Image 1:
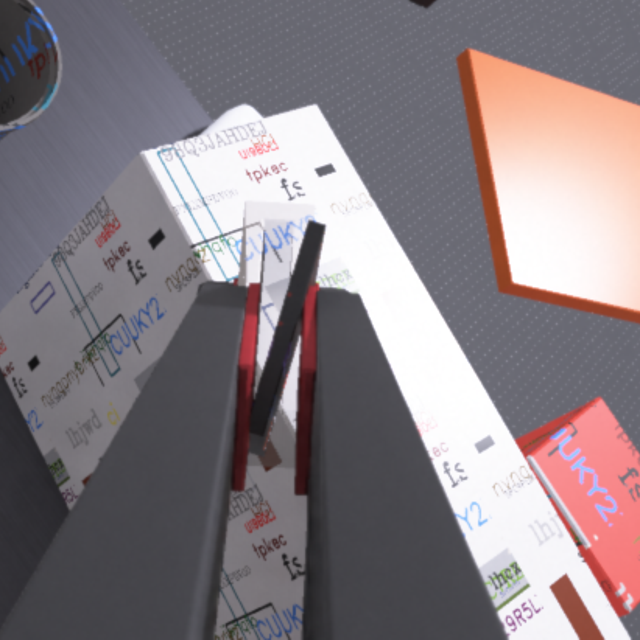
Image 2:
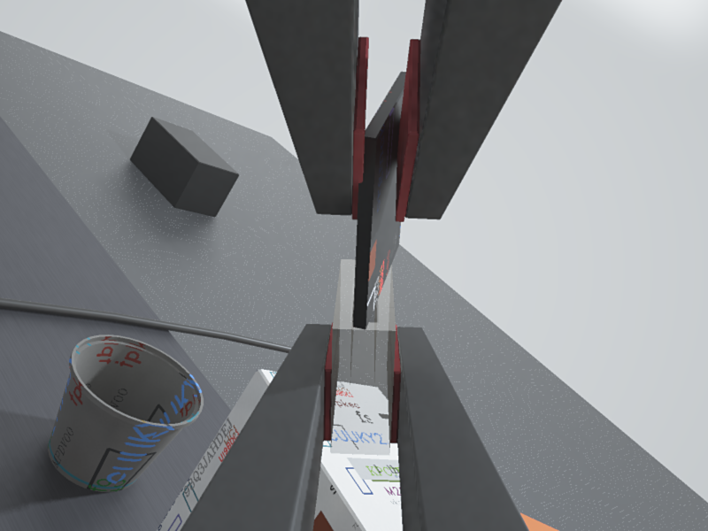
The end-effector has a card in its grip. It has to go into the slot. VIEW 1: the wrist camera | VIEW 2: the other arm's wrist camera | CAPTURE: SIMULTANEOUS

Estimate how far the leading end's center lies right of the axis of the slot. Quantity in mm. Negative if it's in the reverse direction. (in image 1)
1.5

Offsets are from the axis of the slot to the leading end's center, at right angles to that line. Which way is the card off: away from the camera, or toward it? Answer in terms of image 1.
toward

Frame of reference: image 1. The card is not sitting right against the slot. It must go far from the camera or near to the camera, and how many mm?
Far from the camera, by 12.9 mm.

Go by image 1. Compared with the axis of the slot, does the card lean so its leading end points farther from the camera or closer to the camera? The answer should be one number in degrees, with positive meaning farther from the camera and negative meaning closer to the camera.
15

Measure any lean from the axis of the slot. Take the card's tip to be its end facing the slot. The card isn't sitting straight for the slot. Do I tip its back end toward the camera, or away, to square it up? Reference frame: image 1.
Away

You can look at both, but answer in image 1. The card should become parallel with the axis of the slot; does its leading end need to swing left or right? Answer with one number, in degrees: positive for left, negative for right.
0

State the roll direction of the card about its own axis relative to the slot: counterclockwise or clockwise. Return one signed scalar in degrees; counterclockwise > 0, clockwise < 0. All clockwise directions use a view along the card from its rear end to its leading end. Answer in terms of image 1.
-13

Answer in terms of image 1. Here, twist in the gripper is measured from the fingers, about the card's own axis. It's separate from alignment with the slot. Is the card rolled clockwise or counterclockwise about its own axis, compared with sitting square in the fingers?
Clockwise
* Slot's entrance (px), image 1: (273, 300)
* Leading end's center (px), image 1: (282, 366)
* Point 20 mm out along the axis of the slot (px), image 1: (273, 232)
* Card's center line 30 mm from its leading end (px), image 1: (286, 328)
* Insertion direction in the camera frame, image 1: [-0.01, 0.52, 0.85]
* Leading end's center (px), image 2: (377, 283)
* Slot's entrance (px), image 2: (365, 290)
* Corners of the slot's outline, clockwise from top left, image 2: (355, 265), (376, 265), (376, 322), (351, 321)
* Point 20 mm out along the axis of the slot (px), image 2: (368, 186)
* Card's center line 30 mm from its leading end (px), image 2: (388, 114)
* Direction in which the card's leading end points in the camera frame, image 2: [-0.03, 0.81, 0.59]
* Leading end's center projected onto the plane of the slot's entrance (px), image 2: (376, 321)
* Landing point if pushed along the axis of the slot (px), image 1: (282, 385)
